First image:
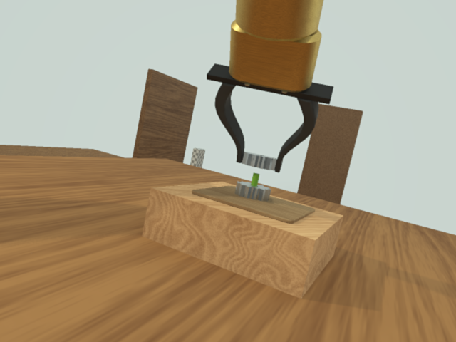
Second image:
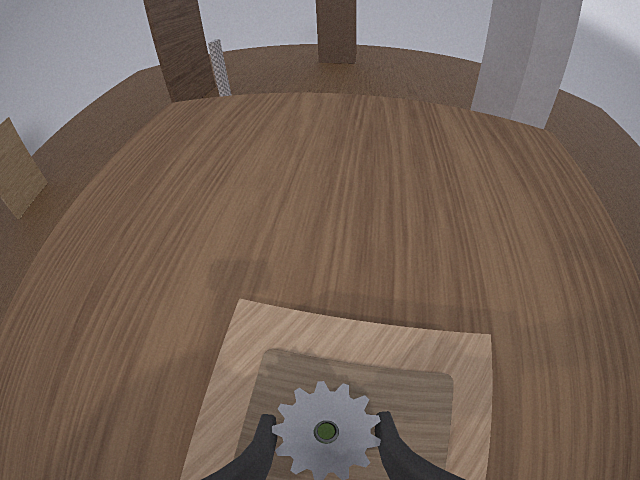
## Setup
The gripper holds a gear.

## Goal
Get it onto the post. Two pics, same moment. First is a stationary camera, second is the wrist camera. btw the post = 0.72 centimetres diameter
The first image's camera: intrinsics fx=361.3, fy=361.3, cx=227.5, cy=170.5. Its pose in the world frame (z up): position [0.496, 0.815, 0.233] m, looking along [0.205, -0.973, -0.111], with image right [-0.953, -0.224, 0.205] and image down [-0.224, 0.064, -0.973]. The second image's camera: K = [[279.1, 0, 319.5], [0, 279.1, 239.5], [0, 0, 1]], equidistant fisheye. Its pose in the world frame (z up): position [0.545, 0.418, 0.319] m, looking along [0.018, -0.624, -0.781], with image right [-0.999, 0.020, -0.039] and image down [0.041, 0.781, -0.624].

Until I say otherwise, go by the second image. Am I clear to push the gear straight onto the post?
Yes. It's lined up and straight, so guide it straight on.
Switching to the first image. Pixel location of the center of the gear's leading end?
[258, 166]
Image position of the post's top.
[256, 173]
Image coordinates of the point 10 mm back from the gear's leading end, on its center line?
[260, 157]
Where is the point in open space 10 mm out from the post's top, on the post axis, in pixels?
[258, 164]
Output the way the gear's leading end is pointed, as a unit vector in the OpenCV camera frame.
[-0.20, 0.97, 0.11]
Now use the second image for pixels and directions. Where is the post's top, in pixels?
[326, 431]
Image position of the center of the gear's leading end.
[327, 431]
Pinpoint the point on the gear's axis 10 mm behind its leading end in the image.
[326, 432]
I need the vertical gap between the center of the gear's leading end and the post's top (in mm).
7.9
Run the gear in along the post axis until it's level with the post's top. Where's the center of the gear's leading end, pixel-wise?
[327, 431]
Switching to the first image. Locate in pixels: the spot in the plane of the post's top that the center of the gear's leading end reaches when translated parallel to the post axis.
[256, 173]
